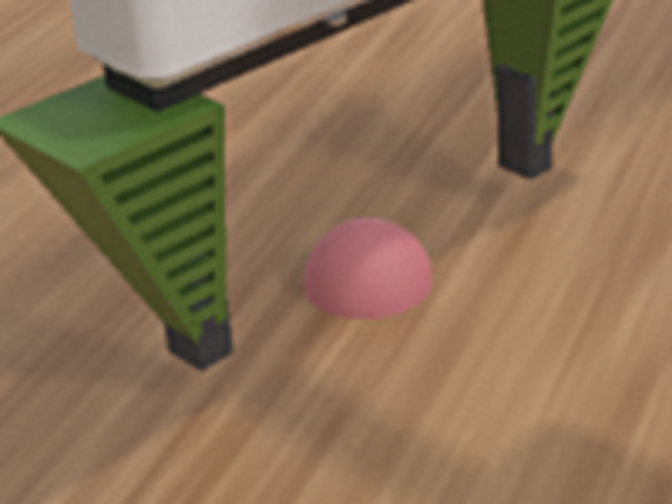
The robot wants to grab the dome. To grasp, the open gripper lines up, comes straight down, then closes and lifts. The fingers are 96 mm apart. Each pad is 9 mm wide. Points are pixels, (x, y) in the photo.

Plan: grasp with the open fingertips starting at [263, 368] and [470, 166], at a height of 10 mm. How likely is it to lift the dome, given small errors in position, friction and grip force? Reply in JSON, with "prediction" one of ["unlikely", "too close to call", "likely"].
{"prediction": "unlikely"}
